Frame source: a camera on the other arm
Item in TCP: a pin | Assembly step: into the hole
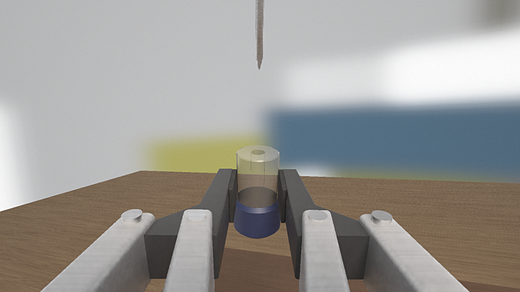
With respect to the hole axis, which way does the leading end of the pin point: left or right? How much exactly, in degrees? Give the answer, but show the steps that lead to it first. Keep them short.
Leading end at (259, 69)
10 mm back along its center line: (259, 36)
If it were straight, that would be at (259, 36)
The difference has a component of 0.0 px left
At about 3.21 px/mm, that's 0.0 / 3.21 = 0.0 mm
Its tail end leans asin(0.0 / 10) = 0° that way
Answer: 0°
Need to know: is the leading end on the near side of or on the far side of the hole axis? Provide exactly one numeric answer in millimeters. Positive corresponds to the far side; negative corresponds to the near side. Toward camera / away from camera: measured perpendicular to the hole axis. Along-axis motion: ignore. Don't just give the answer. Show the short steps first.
Leading end at (259, 69), hole at (257, 152)
Gap along the axis ≈ 28.9 mm
Pushed straight in, it lands at (257, 152)
Its miss has a component of 0.0 px to the near side
Scale that way ≈ 1.02 px/mm
Offset = 0.0 / 1.02 = 0.0 mm
Answer: 0.0
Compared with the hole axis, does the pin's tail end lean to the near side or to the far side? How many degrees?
0°
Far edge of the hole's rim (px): (258, 149)
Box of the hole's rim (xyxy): [251, 149, 264, 154]
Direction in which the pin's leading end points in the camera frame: [-0.02, 0.94, 0.35]
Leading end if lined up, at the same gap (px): (259, 69)
